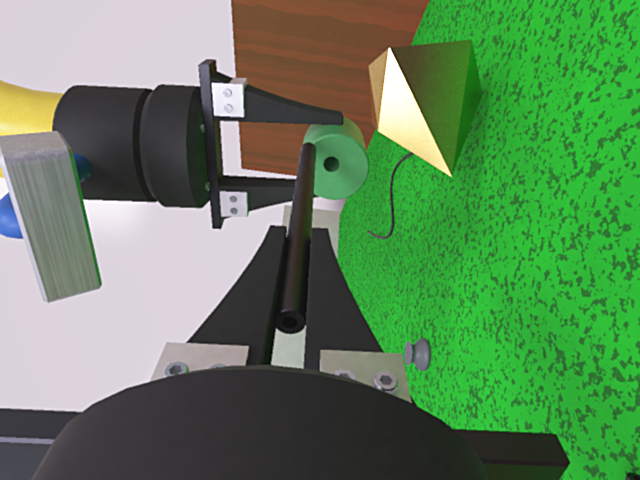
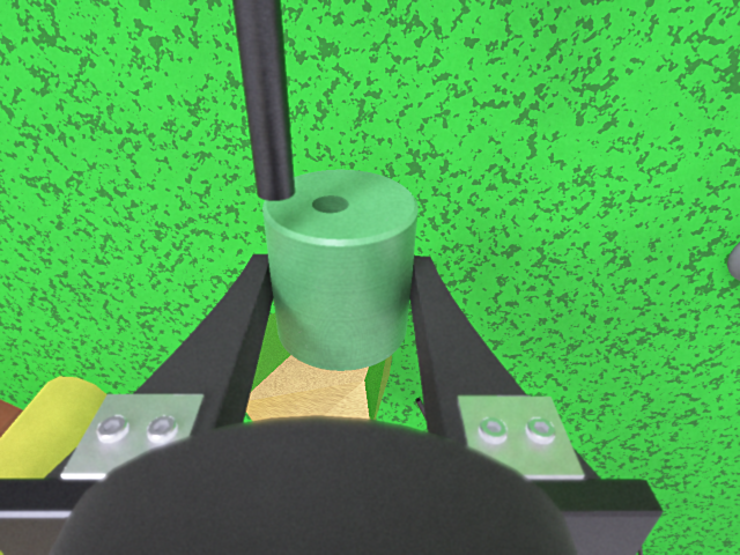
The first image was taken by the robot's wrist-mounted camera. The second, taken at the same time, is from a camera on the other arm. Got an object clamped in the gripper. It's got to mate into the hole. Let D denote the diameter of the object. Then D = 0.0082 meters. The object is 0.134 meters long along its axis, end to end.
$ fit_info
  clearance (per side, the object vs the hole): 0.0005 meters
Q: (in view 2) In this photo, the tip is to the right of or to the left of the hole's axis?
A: left
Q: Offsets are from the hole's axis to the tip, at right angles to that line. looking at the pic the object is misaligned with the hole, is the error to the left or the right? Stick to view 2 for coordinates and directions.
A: to the left
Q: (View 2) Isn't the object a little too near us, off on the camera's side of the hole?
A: Yes
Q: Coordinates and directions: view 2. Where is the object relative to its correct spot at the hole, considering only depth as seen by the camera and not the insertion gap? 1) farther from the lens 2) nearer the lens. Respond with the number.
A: 2
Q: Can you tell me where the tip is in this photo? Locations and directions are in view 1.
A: (308, 149)
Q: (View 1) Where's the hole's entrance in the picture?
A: (331, 164)
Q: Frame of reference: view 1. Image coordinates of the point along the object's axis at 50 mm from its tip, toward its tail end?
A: (304, 188)
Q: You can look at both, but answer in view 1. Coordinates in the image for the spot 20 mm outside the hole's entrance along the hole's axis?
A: (331, 178)
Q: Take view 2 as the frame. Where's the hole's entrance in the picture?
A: (330, 204)
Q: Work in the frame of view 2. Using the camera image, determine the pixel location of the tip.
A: (276, 192)
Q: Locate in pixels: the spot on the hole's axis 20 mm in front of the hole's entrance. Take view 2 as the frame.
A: (328, 124)
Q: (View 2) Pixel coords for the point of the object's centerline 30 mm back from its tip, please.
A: (260, 39)
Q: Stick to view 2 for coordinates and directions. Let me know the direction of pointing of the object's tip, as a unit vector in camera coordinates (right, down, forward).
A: [-0.02, 0.80, 0.60]
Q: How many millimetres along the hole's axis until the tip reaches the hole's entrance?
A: 9.5 mm
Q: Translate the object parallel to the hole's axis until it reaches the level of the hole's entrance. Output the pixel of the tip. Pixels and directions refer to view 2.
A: (280, 230)
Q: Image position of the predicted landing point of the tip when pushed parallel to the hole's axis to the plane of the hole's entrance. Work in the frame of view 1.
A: (309, 144)
